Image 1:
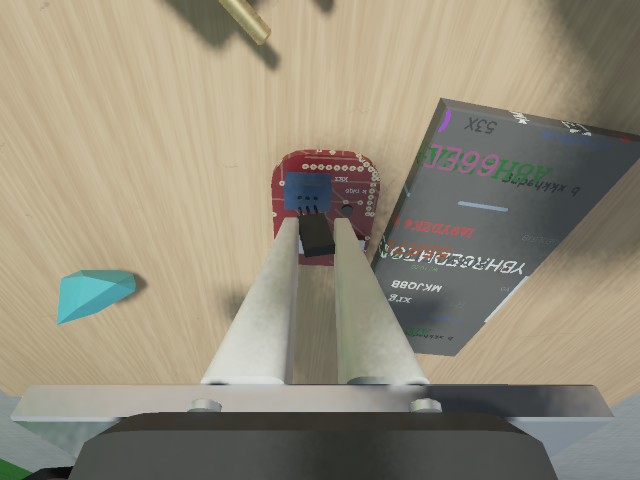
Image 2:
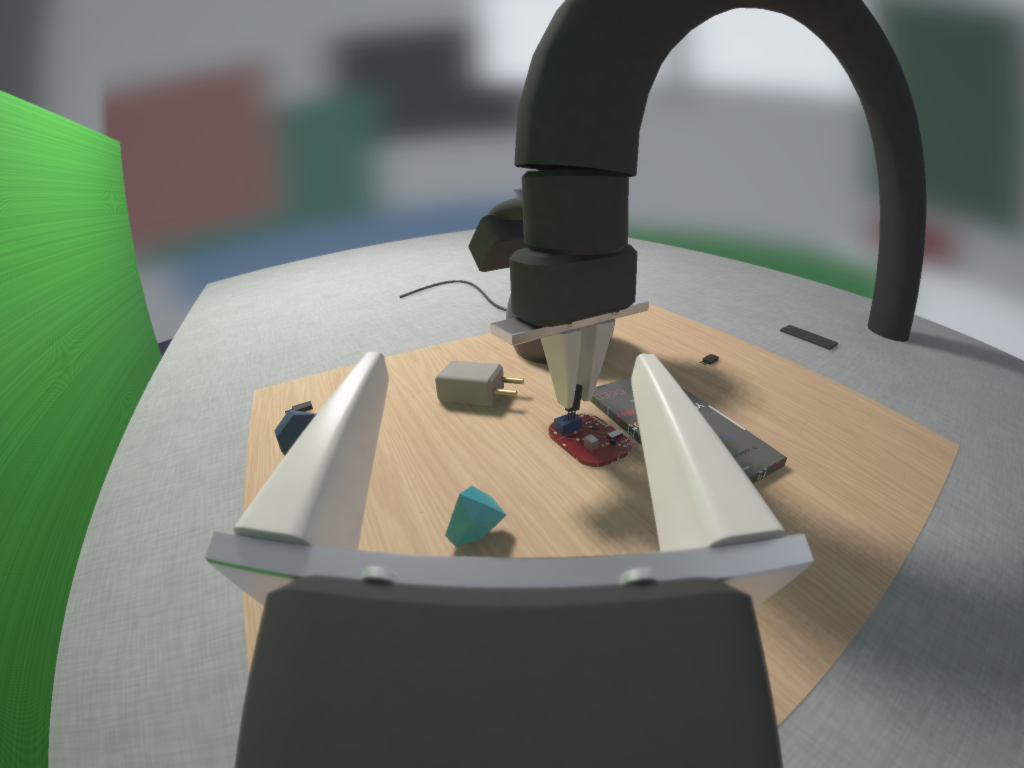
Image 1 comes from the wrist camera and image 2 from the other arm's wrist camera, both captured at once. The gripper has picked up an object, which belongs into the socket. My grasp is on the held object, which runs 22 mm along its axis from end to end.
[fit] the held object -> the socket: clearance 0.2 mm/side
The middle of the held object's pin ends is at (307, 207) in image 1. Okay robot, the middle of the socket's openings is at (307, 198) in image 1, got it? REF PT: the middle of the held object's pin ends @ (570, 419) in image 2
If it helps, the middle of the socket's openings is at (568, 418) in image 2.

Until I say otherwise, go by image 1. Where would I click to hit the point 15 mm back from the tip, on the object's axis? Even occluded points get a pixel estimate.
(315, 235)
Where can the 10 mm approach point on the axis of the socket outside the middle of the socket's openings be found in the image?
(306, 218)
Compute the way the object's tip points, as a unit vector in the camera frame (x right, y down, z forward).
[-0.19, -0.63, 0.75]
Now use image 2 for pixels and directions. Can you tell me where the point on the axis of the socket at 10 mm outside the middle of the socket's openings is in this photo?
(568, 404)
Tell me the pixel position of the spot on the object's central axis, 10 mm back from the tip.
(572, 404)
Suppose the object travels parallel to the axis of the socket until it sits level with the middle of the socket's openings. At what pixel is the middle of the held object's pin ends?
(570, 420)
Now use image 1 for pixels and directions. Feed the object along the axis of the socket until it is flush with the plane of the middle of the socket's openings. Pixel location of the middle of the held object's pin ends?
(307, 205)
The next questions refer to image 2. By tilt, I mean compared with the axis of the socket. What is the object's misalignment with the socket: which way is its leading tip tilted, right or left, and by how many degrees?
Left, 6 degrees
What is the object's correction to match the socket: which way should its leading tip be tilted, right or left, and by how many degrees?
Right, 6 degrees
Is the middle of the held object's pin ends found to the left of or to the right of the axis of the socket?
Right
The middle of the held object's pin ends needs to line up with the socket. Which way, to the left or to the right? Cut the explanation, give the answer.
Left
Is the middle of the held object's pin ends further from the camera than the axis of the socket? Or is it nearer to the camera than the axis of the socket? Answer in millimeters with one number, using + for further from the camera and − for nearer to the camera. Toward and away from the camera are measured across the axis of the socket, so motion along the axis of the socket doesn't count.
-2.5
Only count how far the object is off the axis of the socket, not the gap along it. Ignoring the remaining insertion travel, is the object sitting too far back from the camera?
No.
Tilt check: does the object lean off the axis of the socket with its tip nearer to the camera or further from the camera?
Nearer
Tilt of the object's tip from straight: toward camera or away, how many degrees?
Toward, 10°
